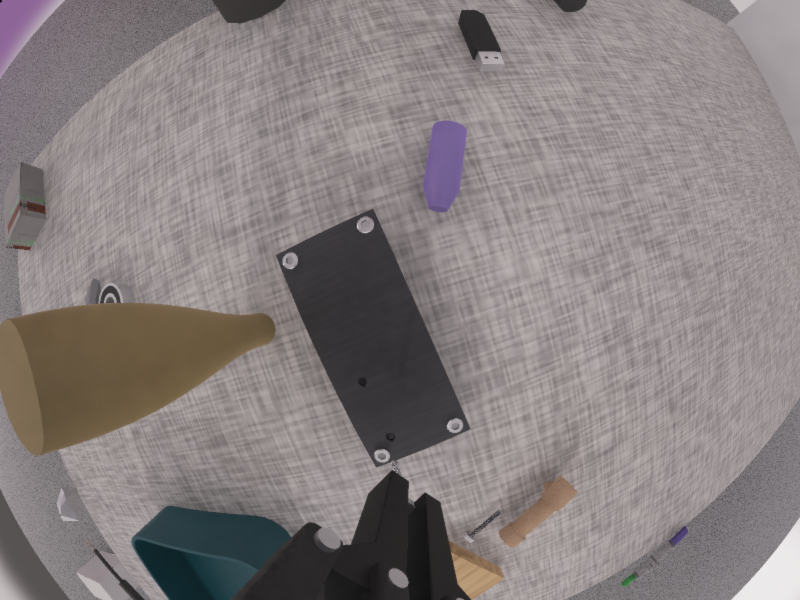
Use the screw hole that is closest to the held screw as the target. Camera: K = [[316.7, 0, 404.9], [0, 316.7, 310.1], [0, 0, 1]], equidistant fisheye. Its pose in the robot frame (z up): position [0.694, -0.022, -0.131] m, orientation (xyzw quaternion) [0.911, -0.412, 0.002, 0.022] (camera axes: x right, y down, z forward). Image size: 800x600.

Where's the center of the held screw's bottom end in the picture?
(395, 462)
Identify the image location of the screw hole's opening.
(390, 437)
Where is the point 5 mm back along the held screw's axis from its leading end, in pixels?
(396, 470)
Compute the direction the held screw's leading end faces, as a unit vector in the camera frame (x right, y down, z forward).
[-0.13, -0.18, 0.97]
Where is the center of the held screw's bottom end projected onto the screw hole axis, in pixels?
(389, 456)
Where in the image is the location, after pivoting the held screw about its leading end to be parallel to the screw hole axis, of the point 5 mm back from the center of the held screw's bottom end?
(394, 469)
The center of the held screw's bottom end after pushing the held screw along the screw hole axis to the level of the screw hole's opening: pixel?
(395, 443)
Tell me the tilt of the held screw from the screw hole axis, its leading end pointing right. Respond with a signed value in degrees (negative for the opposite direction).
-7
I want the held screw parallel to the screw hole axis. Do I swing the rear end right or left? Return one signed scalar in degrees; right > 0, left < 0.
-7
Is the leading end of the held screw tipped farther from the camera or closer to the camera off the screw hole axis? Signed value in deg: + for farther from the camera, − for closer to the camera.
-8
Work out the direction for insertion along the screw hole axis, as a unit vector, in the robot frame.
[0.00, 0.00, -1.00]
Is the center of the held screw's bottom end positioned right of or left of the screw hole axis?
Right
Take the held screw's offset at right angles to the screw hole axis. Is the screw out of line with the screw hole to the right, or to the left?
right
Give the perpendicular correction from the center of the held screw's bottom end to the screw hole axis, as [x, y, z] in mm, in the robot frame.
[0.6, 3.4, 0.0]
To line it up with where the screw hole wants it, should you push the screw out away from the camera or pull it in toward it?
Pull in
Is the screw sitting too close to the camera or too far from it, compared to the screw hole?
Too far
